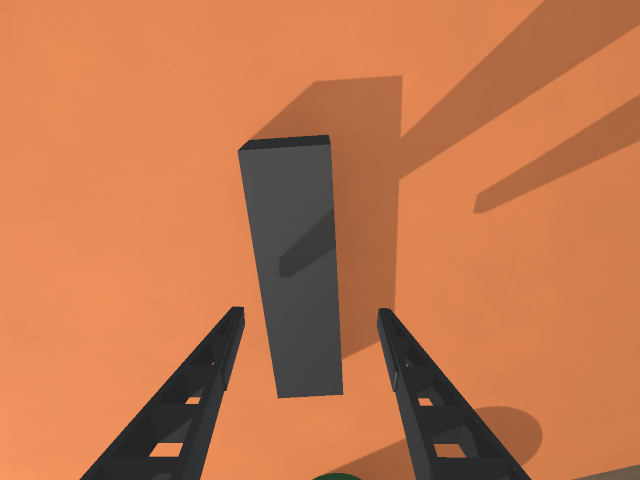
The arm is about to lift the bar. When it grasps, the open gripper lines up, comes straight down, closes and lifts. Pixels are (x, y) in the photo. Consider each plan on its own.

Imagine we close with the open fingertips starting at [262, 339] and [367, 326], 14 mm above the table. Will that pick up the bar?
Yes.

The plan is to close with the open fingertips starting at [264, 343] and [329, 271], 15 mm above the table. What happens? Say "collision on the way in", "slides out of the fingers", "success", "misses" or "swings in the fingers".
collision on the way in

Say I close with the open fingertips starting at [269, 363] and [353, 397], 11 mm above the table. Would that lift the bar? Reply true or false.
false

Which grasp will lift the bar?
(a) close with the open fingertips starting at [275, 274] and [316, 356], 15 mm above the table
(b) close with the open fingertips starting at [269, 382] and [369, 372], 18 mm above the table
(b)

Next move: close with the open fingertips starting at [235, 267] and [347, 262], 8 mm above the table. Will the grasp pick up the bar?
Yes

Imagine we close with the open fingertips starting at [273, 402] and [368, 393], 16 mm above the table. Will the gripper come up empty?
Yes

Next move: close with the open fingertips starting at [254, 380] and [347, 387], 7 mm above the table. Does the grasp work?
No
